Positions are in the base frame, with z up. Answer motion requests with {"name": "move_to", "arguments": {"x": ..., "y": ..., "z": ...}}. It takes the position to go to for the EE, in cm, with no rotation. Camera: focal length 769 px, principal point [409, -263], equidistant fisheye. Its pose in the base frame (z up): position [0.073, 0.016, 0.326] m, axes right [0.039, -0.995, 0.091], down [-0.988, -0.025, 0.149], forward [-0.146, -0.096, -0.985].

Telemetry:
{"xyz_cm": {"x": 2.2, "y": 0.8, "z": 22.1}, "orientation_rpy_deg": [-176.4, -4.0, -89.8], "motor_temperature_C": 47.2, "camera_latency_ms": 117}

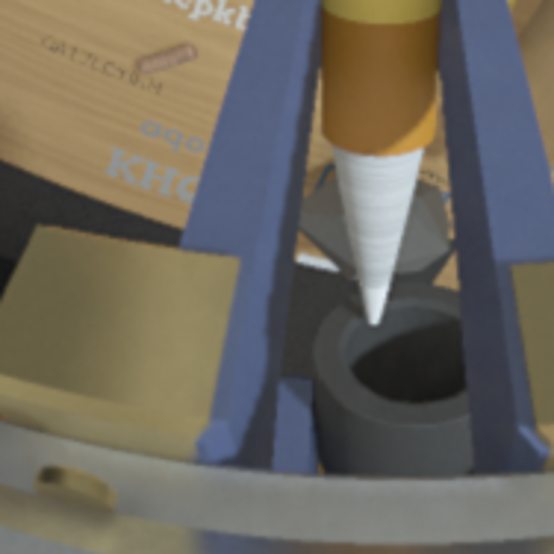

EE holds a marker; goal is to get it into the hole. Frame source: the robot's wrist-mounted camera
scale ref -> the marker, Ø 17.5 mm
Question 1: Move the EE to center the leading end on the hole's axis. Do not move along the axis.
{"name": "move_to", "arguments": {"x": 2.2, "y": 0.1, "z": 22.8}}
